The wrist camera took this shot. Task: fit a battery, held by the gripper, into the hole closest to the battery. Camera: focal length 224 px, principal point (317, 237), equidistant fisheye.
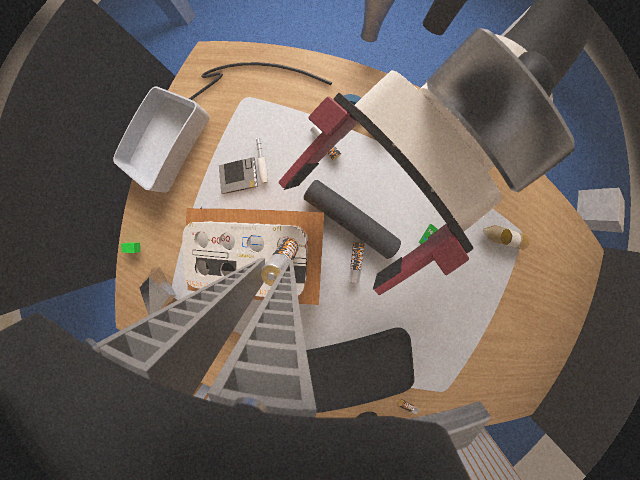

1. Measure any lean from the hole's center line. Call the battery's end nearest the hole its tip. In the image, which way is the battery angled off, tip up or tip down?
Tip up
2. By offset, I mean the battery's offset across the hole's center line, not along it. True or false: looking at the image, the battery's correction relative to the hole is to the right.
False
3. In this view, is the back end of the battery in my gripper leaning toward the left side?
Yes
